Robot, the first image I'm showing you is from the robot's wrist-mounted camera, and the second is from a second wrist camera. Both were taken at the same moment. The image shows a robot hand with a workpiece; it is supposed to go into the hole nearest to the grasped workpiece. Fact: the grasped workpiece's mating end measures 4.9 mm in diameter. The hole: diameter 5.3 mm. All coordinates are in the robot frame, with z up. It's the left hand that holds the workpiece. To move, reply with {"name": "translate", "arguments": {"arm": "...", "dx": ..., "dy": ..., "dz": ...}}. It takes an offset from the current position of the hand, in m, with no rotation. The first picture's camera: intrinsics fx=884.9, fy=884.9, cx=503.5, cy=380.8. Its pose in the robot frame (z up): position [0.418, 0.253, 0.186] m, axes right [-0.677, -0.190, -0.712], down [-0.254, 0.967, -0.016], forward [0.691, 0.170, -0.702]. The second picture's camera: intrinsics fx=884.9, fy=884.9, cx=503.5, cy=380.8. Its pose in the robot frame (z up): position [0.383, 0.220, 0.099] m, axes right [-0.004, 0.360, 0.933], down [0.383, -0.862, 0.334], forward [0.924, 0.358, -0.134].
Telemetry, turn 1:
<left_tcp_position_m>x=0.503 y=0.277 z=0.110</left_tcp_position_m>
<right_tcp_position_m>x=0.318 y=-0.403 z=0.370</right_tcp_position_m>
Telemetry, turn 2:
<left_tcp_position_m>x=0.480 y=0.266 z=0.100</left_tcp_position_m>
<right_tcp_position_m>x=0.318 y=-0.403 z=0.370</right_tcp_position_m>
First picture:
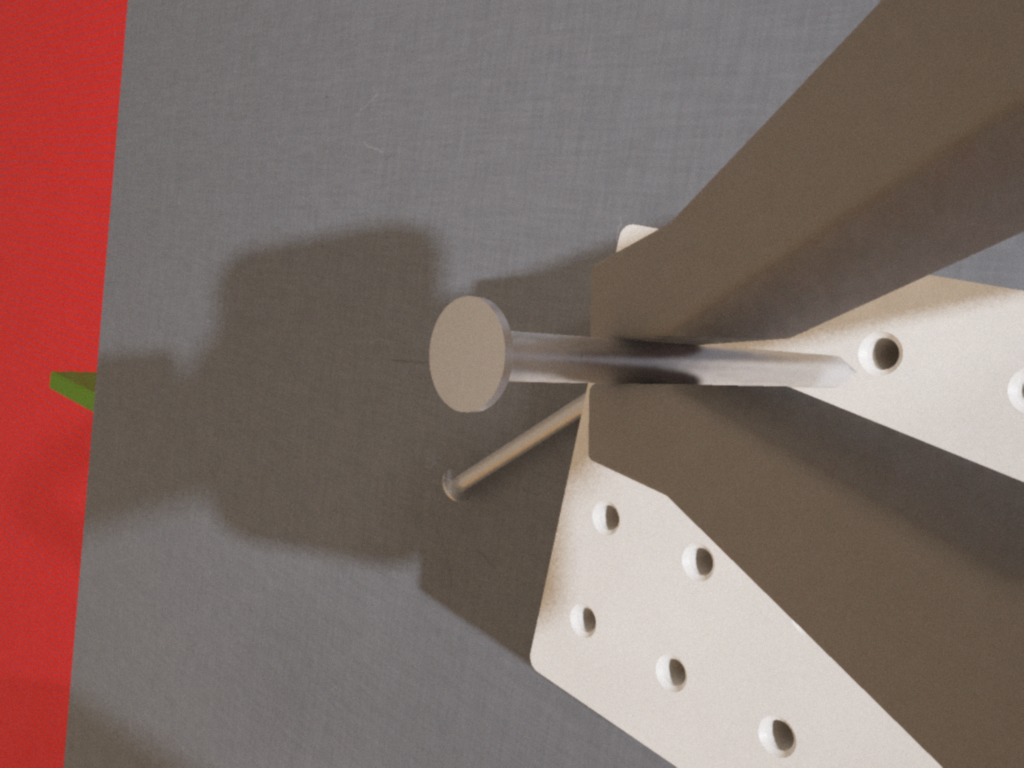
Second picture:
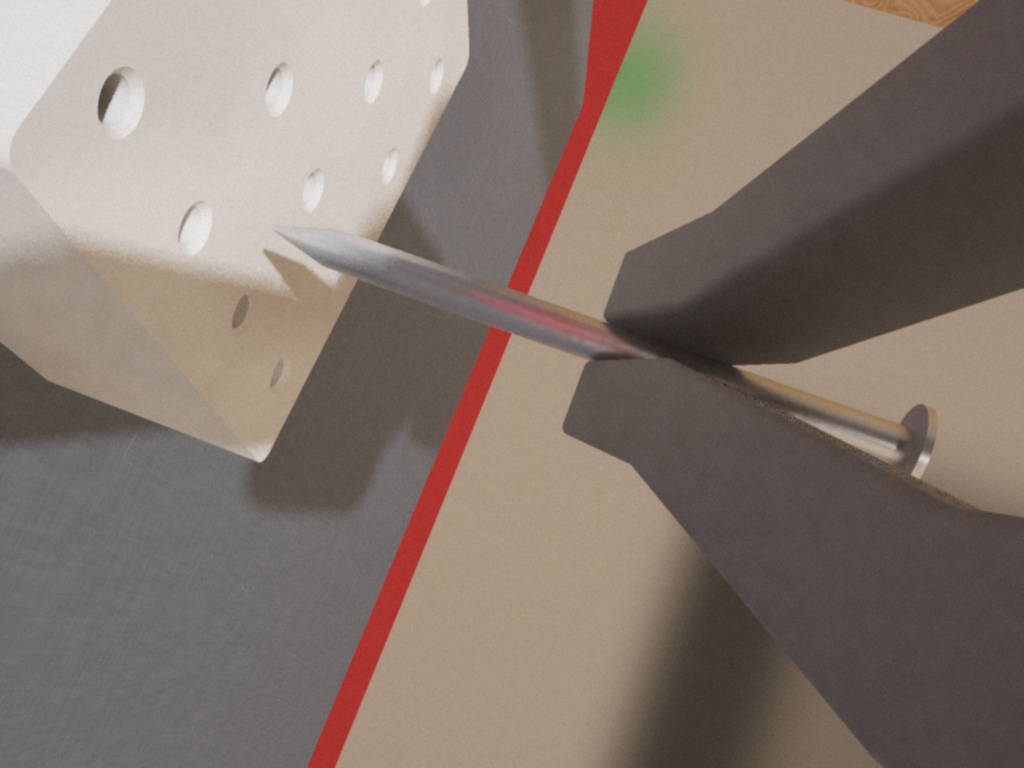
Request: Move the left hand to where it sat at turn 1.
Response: {"name": "translate", "arguments": {"arm": "left", "dx": 0.023, "dy": 0.011, "dz": 0.010}}
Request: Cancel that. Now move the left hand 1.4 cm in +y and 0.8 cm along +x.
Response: {"name": "translate", "arguments": {"arm": "left", "dx": 0.008, "dy": 0.014, "dz": 0.000}}
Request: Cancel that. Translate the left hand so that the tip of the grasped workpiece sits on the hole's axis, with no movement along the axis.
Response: {"name": "translate", "arguments": {"arm": "left", "dx": 0.001, "dy": -0.003, "dz": 0.000}}
